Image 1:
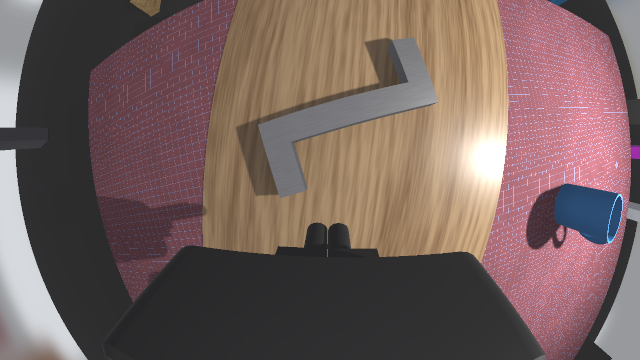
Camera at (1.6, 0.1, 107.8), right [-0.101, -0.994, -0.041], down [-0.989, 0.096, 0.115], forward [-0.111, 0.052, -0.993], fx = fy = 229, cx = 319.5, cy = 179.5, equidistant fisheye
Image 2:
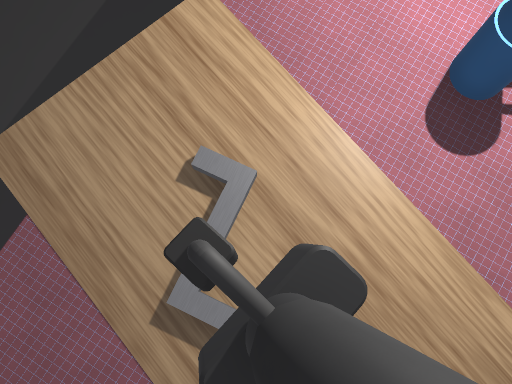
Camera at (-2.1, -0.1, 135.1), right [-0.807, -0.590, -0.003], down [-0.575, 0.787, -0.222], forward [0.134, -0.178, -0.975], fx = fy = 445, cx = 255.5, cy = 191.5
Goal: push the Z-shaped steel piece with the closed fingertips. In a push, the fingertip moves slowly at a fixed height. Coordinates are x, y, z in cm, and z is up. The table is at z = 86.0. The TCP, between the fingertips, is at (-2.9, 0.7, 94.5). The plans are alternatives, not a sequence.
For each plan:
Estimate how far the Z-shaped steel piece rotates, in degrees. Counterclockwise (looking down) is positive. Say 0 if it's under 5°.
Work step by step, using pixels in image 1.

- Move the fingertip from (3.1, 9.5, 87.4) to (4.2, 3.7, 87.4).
Center of mass: (350, 111)
Path: (229, 149) to (286, 129)
The line of the push goes through the center of mass.
That leaves almost no lever to turn it.
Answer: 0

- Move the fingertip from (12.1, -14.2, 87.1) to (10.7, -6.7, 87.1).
Center of mass: (350, 111)
Path: (452, 47) to (389, 55)
Looking along the push, its line passes 4.4 cm right of the center of mass.
Pushing on the right turns it counterclockwise.
Answer: 10

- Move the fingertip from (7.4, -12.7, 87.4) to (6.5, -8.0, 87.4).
Center of mass: (350, 111)
Path: (450, 86) to (410, 95)
Looking along the push, its line passes 0.1 cm right of the center of mass.
That leaves almost no lever to turn it.
Answer: 0

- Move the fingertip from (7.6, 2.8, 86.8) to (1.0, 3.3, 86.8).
Center of mass: (350, 111)
Path: (294, 93) to (295, 164)
Looking along the push, its line passes 5.2 cm right of the center of mass.
Pushing on the right turns it counterclockwise.
Answer: 26

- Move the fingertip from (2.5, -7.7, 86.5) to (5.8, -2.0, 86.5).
Center of mass: (350, 111)
Path: (409, 137) to (347, 107)
Looking along the push, its line passes 0.3 cm right of the center of mass.
The fingertip meets that side 49° from head-on, so it slides along it, and the force ends up right of the center of mass.
That turns it counterclockwise.
Answer: 9
